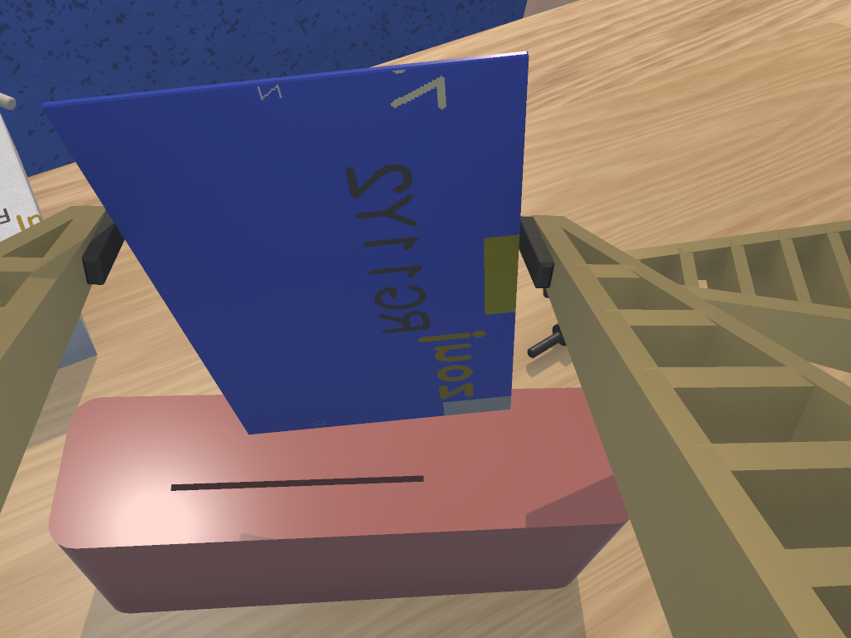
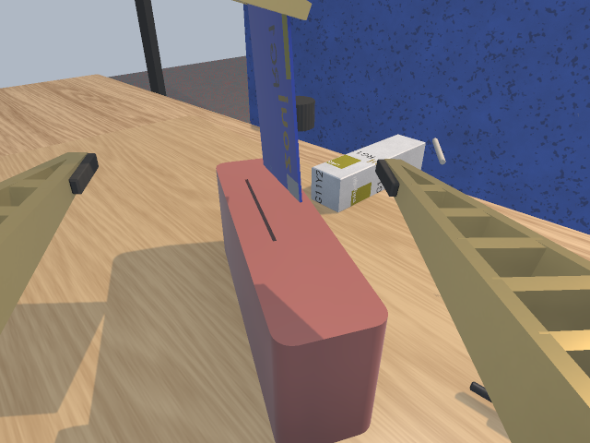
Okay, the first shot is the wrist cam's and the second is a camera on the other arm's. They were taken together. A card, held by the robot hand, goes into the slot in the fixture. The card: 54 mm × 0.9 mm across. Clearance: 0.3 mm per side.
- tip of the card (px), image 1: (379, 420)
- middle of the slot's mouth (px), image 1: (300, 483)
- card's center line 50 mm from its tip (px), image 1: (338, 274)
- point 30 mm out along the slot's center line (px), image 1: (295, 419)
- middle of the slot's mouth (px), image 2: (258, 206)
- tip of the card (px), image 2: (279, 180)
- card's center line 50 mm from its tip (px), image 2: (267, 32)
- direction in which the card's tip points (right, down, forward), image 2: [0.07, 0.93, 0.35]
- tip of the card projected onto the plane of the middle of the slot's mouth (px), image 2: (280, 223)
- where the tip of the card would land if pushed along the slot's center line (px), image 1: (374, 458)
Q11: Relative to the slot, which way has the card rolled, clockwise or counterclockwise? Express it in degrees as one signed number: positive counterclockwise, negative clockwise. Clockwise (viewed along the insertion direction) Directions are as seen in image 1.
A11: -1
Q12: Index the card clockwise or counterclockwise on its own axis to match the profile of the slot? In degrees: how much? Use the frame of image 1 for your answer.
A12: counterclockwise, 1°
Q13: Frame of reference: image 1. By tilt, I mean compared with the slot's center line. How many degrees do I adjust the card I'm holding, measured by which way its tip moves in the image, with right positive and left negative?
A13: -10°
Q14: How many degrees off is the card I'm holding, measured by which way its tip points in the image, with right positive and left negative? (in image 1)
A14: 10°
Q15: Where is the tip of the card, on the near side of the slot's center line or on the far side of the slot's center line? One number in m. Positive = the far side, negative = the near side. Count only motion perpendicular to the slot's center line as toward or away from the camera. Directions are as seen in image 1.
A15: 0.0059
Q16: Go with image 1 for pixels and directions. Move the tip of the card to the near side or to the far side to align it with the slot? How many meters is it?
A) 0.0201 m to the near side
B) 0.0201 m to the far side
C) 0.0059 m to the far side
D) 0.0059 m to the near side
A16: D
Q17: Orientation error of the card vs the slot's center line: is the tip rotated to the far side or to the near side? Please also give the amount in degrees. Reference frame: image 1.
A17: far side, 1°
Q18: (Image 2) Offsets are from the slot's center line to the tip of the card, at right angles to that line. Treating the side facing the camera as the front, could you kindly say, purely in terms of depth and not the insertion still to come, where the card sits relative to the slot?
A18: In front of it
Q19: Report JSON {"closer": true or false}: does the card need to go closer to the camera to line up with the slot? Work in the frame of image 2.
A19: {"closer": false}
